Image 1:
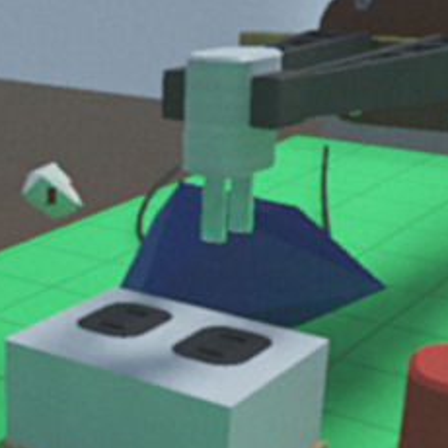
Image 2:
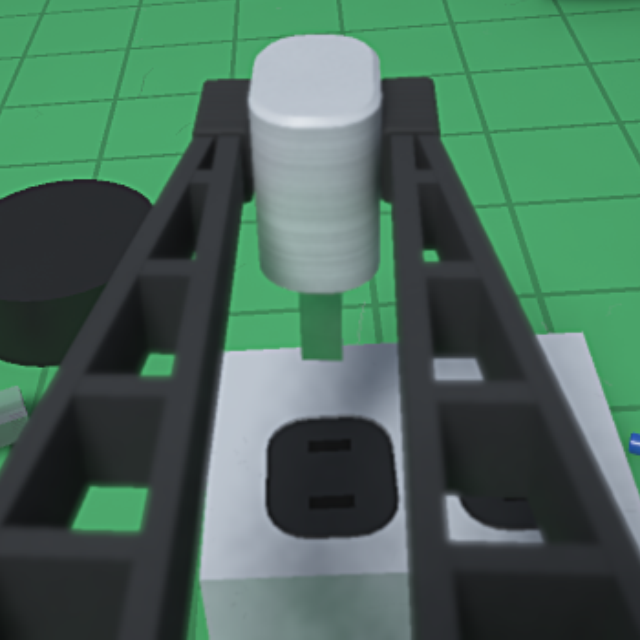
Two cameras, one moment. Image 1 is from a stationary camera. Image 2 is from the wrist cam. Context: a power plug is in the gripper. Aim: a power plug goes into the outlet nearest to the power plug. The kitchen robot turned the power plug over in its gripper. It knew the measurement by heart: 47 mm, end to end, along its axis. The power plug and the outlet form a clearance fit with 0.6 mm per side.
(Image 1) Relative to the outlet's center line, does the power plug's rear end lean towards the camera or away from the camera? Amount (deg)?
3° away
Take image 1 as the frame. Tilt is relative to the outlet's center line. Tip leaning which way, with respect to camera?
Toward the camera.
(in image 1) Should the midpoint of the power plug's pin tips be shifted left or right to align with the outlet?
right
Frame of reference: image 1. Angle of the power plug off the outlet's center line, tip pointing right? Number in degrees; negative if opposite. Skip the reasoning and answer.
1
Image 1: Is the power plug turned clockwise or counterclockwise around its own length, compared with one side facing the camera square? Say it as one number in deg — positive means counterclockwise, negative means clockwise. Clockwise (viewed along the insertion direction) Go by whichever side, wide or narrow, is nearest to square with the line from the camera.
-32
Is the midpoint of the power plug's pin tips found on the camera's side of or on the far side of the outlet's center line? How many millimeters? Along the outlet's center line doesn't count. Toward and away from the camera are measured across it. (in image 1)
0.2 mm to the far side
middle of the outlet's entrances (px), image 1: (222, 345)
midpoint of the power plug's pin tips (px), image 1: (226, 236)
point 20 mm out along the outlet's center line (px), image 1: (226, 275)
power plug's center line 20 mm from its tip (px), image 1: (229, 159)
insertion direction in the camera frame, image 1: [0.01, 0.92, 0.39]
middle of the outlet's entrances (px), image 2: (330, 473)
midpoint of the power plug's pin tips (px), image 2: (323, 331)
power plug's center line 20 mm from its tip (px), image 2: (320, 229)
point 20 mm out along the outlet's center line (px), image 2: (323, 383)
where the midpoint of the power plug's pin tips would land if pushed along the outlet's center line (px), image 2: (334, 472)
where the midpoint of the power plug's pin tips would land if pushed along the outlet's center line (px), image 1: (219, 344)
